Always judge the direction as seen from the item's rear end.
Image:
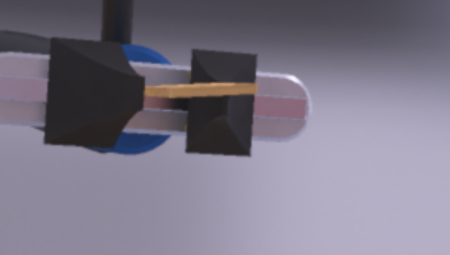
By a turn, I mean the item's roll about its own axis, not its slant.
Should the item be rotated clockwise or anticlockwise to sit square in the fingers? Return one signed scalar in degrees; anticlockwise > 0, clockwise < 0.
7
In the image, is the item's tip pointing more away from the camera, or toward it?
Toward
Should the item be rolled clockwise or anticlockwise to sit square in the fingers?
Anticlockwise
